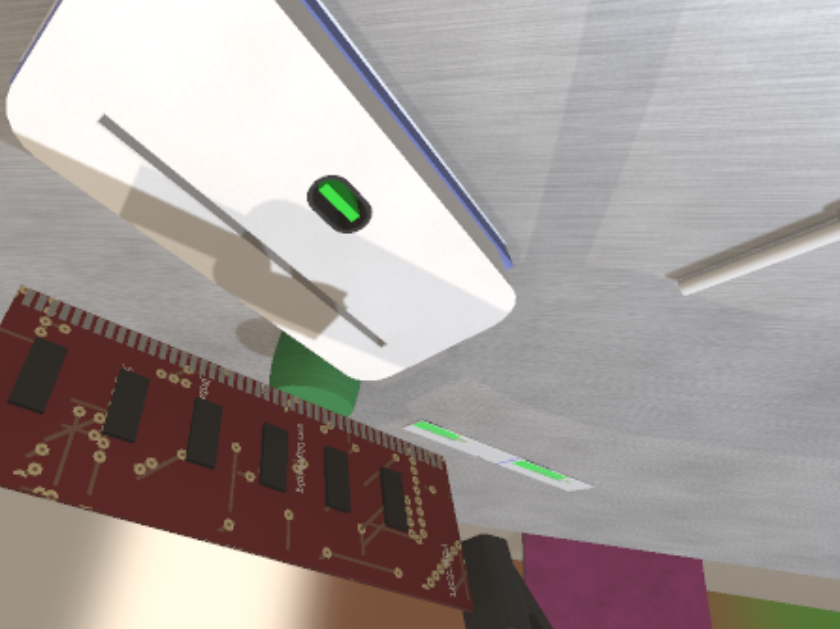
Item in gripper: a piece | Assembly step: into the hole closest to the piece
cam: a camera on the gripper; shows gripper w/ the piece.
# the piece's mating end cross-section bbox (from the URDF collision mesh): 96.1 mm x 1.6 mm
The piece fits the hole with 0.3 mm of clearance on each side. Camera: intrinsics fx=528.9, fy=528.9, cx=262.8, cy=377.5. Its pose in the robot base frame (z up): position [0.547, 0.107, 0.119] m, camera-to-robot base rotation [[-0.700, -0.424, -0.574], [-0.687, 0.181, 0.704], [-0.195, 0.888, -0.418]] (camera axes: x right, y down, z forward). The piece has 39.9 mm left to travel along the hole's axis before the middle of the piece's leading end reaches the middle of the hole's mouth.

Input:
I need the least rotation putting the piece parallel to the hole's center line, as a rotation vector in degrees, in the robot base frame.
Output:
[0, -4, -1]
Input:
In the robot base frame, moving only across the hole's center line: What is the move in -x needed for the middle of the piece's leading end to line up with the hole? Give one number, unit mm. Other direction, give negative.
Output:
+2
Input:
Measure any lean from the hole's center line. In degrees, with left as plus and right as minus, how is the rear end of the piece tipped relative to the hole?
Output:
+2.8°
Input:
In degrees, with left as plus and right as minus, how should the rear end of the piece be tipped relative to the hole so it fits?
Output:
-2.8°
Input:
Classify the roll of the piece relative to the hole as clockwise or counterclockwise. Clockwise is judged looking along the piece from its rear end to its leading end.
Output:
Counterclockwise
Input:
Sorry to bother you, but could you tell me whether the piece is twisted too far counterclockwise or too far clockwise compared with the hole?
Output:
Counterclockwise
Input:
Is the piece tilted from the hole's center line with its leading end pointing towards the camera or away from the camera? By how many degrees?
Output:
3.1 degrees away
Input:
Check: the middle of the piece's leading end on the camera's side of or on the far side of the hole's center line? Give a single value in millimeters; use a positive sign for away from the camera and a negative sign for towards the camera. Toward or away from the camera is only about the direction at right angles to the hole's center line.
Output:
-1
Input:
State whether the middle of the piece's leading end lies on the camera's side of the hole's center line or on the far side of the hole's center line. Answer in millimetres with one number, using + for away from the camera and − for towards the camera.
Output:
-1
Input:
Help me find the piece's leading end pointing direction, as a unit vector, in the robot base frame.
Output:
[-0.07, 0.27, -0.96]
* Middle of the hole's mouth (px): (272, 256)
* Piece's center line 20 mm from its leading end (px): (260, 474)
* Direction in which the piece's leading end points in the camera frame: [0.05, -0.77, 0.63]
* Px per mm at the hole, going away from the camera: 3.1
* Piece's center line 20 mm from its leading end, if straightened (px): (265, 477)
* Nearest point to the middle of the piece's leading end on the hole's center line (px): (274, 388)
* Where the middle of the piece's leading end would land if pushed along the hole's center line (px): (265, 254)
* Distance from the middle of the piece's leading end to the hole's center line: 2 mm
